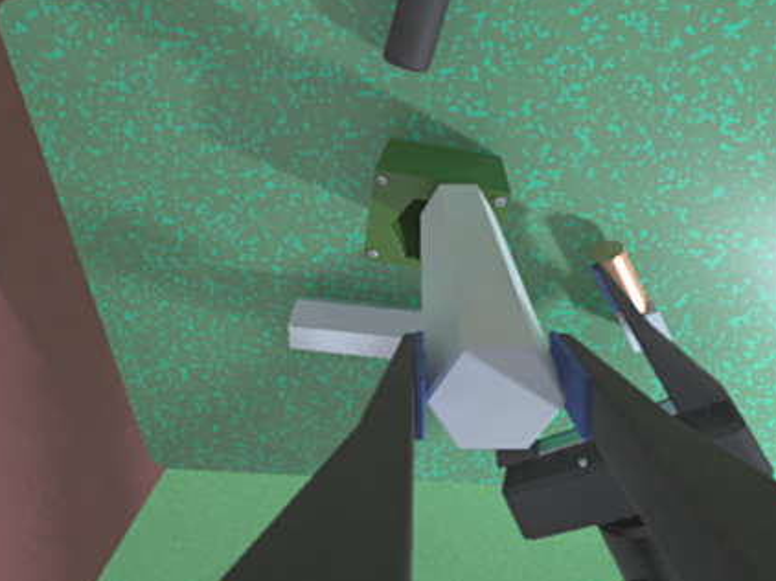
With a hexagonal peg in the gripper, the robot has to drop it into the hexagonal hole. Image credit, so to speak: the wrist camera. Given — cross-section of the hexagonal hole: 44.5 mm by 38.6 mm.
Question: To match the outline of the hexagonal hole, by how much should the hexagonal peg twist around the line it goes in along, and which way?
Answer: Clockwise, 9.3°.
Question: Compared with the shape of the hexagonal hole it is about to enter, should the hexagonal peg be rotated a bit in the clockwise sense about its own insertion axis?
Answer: Yes
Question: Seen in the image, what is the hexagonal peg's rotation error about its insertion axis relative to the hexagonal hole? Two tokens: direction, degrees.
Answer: anticlockwise 9.3
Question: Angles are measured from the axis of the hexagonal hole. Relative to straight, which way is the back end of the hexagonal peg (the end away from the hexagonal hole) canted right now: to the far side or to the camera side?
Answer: Camera side
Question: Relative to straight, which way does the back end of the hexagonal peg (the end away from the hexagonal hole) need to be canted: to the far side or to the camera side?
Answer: Far side
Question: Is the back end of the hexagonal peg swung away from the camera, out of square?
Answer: No
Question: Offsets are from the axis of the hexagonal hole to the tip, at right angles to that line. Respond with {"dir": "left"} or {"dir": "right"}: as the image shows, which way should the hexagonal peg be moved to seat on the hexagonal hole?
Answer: {"dir": "left"}
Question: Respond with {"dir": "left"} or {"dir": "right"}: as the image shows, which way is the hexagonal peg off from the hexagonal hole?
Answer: {"dir": "right"}
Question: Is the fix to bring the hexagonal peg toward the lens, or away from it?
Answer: Away from the lens, 17.2 mm.
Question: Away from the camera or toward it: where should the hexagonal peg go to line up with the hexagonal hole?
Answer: Away from it
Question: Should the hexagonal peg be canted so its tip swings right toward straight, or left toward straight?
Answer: Right
